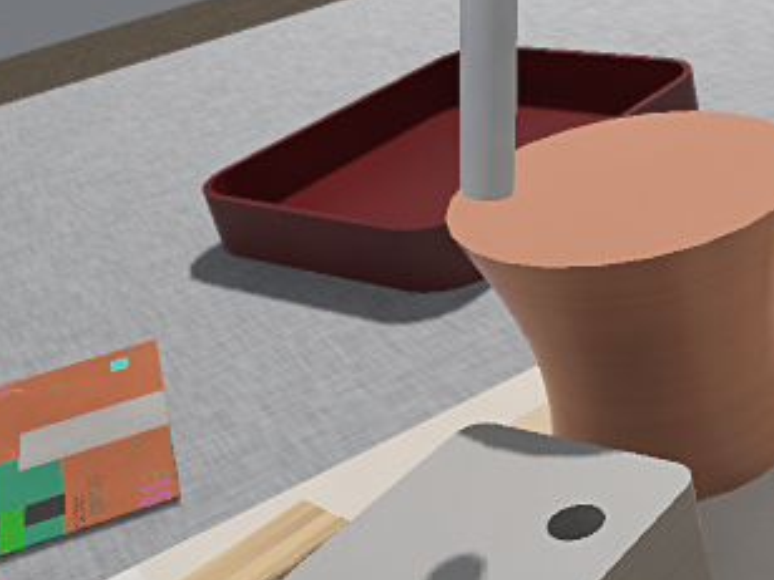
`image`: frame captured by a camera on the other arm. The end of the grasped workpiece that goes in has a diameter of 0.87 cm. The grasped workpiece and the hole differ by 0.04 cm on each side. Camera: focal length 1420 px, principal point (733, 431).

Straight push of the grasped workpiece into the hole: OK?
No. Tilt the grasped workpiece's top 14.3 degrees left and 4.4 degrees to the near side, pivoting on its bottom. Move the grasped workpiece 0.7 mm right and 33.7 mm to the near side. Then guide it straight in.
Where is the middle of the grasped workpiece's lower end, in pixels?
(487, 193)
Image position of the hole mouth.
(575, 522)
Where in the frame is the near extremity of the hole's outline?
(580, 539)
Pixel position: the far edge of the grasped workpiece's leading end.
(485, 186)
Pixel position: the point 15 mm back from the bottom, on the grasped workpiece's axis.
(488, 101)
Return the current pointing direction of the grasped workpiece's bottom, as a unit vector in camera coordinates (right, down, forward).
[-0.08, 0.90, 0.43]
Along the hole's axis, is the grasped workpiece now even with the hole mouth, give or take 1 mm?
no
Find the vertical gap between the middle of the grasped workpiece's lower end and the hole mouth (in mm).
44.0
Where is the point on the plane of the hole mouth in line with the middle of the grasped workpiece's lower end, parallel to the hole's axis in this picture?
(545, 419)
